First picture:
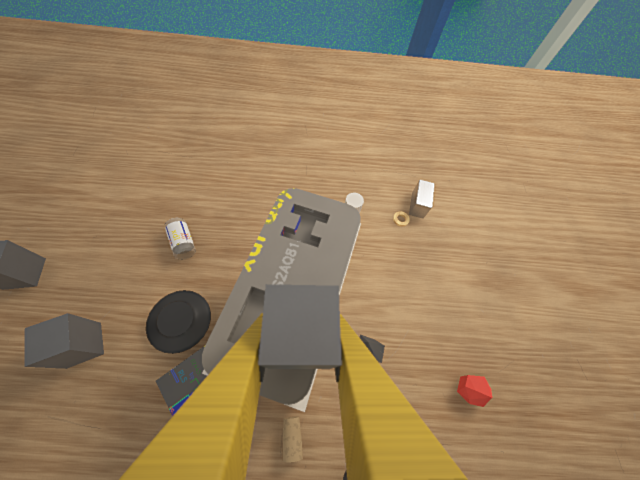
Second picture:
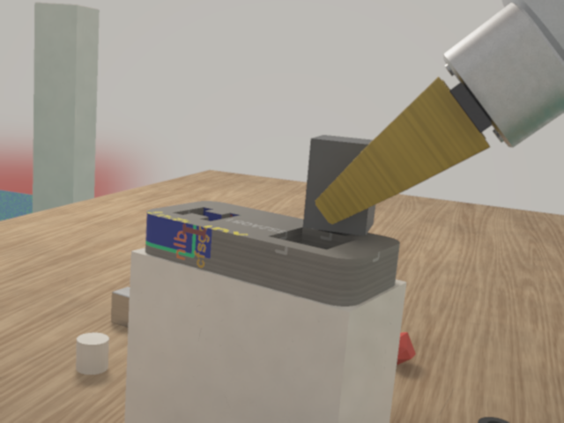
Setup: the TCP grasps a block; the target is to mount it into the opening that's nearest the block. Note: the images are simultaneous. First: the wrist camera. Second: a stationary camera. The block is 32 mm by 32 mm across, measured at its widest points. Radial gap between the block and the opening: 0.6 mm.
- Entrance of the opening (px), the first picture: (266, 321)
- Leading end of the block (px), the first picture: (301, 337)
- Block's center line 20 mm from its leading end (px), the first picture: (301, 331)
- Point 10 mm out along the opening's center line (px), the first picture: (264, 318)
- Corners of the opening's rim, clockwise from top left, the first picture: (251, 286), (303, 303), (282, 361), (226, 340)
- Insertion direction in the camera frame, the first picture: [-0.06, 0.45, 0.89]
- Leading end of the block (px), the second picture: (339, 225)
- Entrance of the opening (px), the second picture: (313, 237)
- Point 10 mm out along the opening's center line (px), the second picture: (315, 218)
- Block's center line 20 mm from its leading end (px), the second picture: (343, 188)
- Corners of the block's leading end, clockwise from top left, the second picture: (302, 227), (315, 216), (373, 224), (365, 236)
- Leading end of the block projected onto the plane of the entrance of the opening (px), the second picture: (338, 232)
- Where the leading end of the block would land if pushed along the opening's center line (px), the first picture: (301, 338)

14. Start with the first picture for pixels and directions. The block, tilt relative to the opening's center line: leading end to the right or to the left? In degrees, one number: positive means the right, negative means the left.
0

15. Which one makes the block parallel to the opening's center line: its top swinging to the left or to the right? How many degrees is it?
0°

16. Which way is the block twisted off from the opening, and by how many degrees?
Counterclockwise, 18°

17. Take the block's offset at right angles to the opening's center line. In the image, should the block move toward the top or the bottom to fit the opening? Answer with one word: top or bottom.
top
